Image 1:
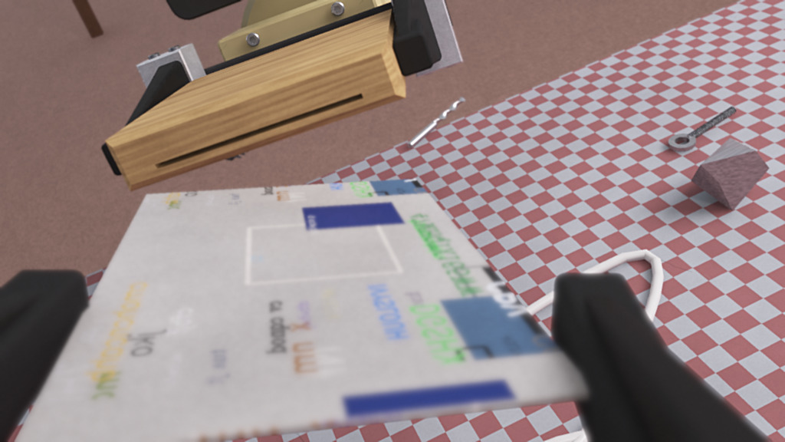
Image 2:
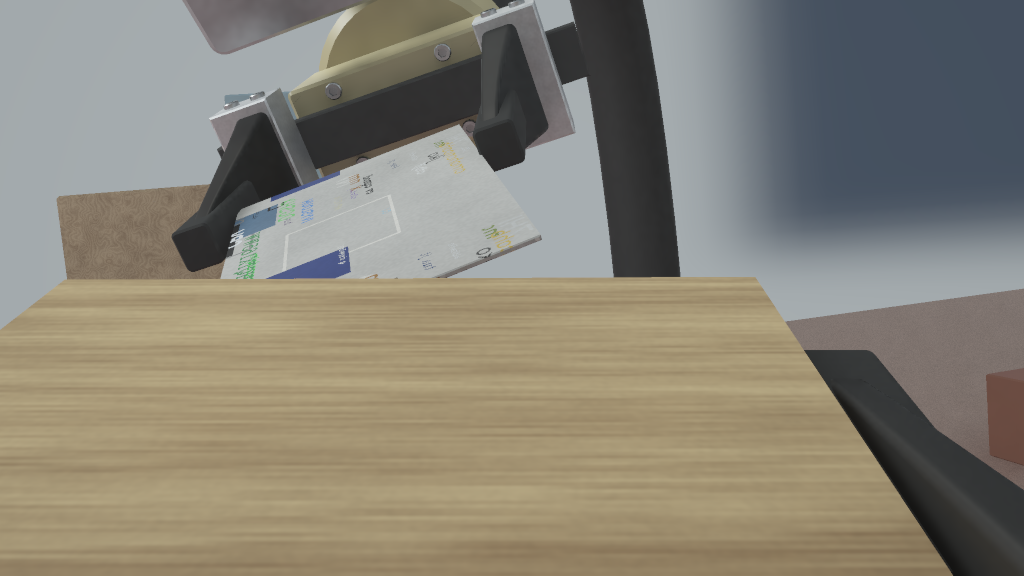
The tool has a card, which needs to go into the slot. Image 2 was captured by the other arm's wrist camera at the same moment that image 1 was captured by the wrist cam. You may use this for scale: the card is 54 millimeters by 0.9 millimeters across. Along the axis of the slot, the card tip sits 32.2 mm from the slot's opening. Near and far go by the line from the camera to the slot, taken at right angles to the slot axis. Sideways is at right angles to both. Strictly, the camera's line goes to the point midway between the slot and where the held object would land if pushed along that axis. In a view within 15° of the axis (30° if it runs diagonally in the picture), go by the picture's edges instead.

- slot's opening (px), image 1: (257,131)
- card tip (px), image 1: (285,188)
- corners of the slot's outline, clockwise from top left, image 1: (158,163), (357,94), (359,99), (161,167)
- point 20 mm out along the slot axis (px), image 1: (239,155)
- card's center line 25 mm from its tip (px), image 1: (290,225)
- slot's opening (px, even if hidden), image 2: (412,354)
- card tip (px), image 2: (371,305)
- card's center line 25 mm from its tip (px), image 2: (363,251)
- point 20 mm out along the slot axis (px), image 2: (428,290)
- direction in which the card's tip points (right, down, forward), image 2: [0.19, 0.35, -0.92]
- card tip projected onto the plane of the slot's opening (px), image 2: (329,409)
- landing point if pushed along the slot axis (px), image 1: (305,145)
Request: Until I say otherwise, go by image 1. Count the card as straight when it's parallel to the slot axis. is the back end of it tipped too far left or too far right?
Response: right
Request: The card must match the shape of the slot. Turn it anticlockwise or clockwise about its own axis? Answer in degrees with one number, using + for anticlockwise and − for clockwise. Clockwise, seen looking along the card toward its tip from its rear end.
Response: +19
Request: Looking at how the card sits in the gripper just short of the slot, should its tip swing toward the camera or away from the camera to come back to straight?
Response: Its tip should swing 9° toward the camera.
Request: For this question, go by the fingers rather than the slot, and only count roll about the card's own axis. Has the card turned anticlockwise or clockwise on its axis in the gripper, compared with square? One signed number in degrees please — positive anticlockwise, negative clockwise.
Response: 0
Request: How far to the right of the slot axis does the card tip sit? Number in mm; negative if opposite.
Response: +11.5
